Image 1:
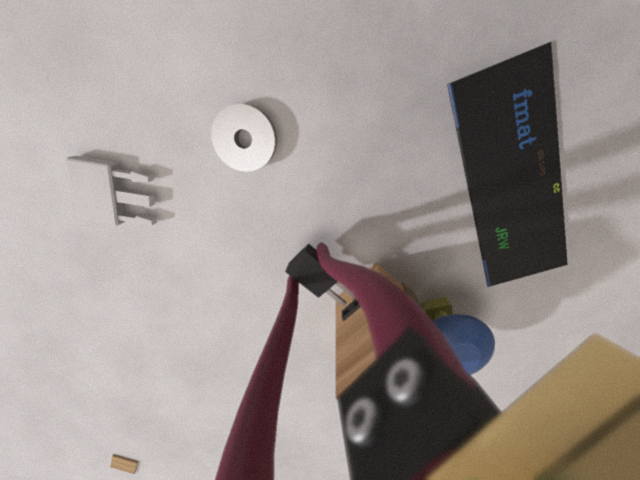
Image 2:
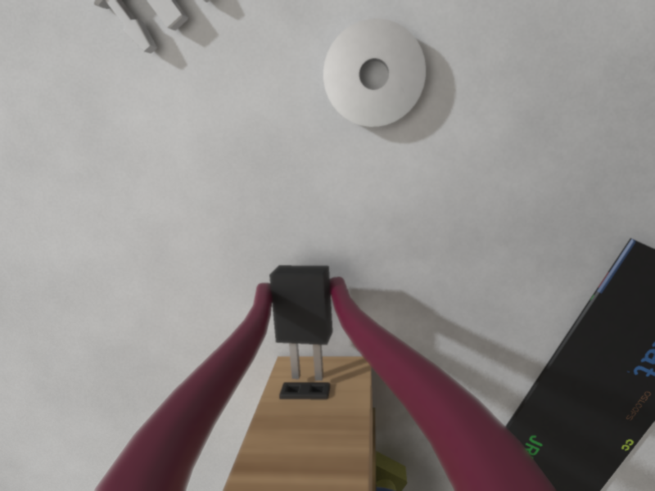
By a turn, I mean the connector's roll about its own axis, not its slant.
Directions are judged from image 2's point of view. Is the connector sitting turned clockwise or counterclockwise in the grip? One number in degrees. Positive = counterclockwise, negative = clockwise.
-16.5

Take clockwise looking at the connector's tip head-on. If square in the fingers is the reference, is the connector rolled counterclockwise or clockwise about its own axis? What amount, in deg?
16.5° counterclockwise

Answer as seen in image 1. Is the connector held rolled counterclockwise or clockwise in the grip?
clockwise

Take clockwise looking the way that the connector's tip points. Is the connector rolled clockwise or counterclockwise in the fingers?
clockwise
